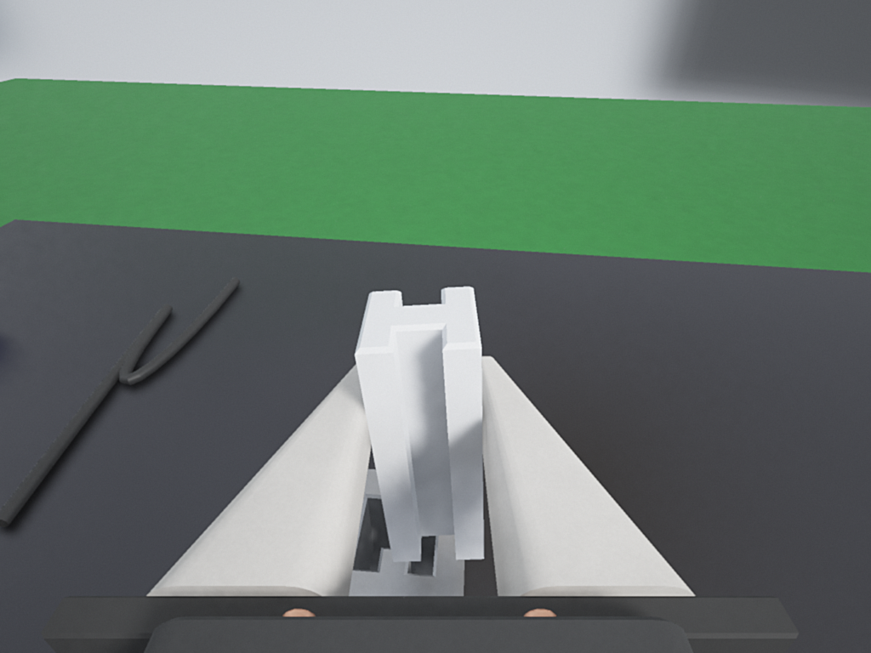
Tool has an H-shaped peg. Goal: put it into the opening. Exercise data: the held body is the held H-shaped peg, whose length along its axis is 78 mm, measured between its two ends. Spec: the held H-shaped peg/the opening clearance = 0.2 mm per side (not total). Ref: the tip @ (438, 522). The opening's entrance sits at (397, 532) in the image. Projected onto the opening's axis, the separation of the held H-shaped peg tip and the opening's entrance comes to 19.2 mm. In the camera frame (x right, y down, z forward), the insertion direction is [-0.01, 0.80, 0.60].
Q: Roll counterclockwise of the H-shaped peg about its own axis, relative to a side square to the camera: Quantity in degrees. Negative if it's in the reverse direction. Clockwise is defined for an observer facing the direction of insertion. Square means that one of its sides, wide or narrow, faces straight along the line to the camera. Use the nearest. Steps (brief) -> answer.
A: Across its tip, its midline runs from (399, 524) to (477, 521)
Square to the camera, that would run from (399, 526) to (476, 518)
So it's rolled about 4° clockwise
Answer: -4

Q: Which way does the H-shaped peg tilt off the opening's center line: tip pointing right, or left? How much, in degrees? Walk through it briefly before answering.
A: Tip at (438, 522)
50 mm back along its center line: (427, 405)
If it were straight, that would be at (440, 415)
The difference has a component of 12.2 px left
At about 3.8 px/mm, that's 12.2 / 3.8 = 3.2 mm
Its upper end leans asin(3.2 / 50) = 4° that way, so its tip points right
Answer: right, 4°

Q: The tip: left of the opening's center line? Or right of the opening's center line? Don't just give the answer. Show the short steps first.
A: Tip at (438, 522), opening at (397, 532)
Gap along the axis ≈ 19.2 mm
Pushed straight in, it lands at (437, 553)
Its miss has a component of 39.3 px right
Scale that way ≈ 2.85 px/mm
Offset = 39.3 / 2.85 = 13.8 mm
Answer: right

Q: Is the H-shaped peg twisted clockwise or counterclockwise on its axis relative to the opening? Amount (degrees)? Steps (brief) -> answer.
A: Across its tip, its midline runs from (399, 524) to (477, 521)
Matched to the opening, that would run from (400, 521) to (477, 523)
So it's rolled about 4° counterclockwise
Answer: counterclockwise, 4°

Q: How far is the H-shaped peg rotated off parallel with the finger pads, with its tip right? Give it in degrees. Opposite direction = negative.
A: 3

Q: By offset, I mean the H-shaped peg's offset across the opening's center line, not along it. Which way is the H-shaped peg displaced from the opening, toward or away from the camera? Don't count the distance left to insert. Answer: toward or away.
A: toward
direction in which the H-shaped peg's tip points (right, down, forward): [0.06, 0.84, 0.54]
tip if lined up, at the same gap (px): (395, 501)
